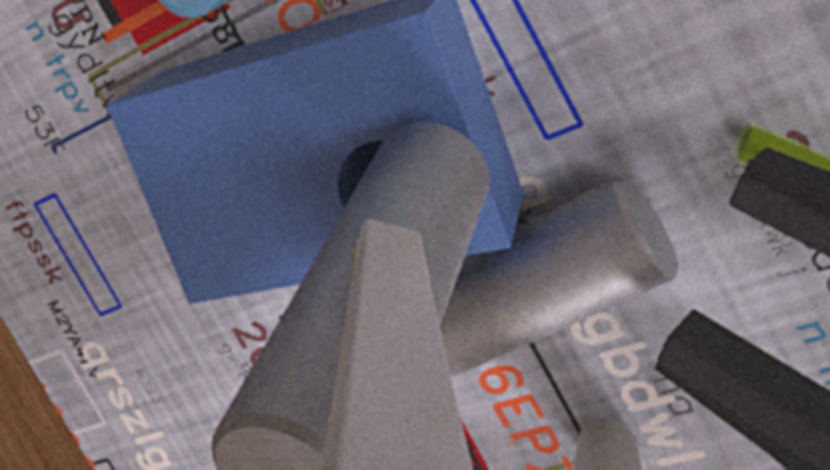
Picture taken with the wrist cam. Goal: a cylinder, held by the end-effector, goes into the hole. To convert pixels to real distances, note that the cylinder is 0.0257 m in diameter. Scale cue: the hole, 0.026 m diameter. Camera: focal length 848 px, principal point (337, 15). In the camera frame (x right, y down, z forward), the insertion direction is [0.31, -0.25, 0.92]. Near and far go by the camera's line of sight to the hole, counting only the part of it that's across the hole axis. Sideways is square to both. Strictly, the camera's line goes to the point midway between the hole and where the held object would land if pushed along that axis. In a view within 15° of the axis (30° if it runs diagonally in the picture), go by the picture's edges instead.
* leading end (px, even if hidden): (434, 167)
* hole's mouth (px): (390, 191)
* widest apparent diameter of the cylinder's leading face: 103 px
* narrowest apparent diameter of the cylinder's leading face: 80 px
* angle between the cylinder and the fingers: 20 degrees
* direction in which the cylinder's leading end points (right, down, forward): [0.36, -0.41, 0.84]
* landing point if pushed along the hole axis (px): (436, 163)
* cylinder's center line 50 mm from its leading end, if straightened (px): (375, 288)
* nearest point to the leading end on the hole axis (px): (387, 196)

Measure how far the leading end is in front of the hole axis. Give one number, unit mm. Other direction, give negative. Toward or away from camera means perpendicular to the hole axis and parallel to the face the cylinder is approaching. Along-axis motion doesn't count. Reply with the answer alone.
12.3

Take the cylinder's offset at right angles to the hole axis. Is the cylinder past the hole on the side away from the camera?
No

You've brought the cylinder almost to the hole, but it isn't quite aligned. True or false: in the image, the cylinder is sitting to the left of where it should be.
False

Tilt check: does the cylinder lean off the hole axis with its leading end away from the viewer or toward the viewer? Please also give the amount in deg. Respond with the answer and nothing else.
toward, 11 degrees

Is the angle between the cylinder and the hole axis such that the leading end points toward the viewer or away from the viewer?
toward
